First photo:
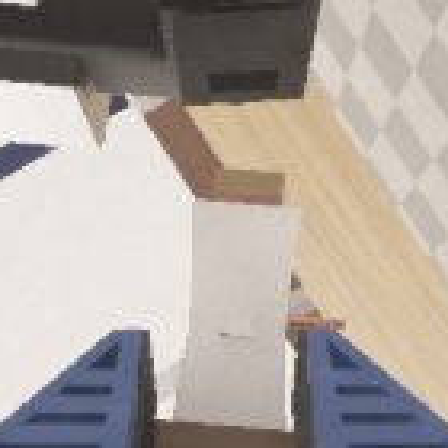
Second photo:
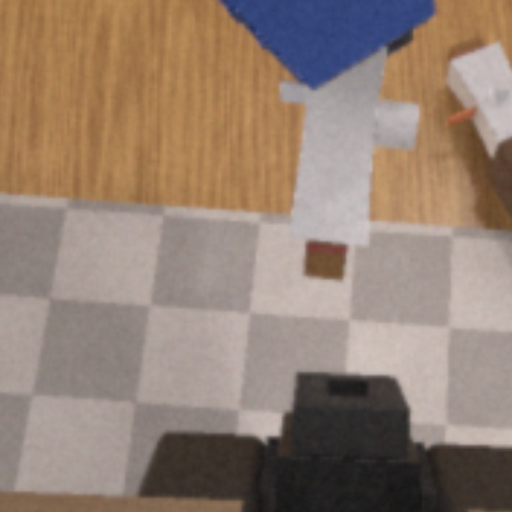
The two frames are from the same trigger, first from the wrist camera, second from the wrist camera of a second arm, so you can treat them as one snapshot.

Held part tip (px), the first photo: [250, 175]
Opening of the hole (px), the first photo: [243, 81]
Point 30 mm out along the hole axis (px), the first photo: [256, 297]
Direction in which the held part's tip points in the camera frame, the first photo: [0.09, -0.99, 0.05]
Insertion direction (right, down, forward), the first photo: [-0.06, -0.99, 0.11]
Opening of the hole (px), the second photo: [349, 388]
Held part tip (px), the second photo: [323, 270]
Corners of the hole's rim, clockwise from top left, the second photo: [327, 378], [368, 380], [373, 397], [328, 395]
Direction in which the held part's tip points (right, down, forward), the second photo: [-0.11, 0.94, 0.32]
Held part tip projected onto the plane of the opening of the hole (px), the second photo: [317, 386]
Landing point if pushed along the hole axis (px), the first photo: [243, 67]
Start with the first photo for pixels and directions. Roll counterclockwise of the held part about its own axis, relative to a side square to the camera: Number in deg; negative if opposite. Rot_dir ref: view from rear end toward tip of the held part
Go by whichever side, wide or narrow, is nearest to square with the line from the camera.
-0.1
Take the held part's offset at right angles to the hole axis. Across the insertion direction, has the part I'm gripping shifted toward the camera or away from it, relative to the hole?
It has shifted toward the camera.
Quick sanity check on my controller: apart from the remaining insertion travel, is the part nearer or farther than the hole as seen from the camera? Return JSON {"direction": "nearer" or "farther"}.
{"direction": "nearer"}
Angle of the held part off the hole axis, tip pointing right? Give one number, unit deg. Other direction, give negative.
8.3
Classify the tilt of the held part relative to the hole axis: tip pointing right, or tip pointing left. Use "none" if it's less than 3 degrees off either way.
Right
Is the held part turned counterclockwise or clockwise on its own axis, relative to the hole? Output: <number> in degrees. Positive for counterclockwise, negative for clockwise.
-0.9
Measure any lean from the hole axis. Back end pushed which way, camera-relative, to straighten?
Toward the camera.
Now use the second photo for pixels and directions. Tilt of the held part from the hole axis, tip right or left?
Left
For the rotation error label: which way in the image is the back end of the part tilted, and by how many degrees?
Right, 3.3°
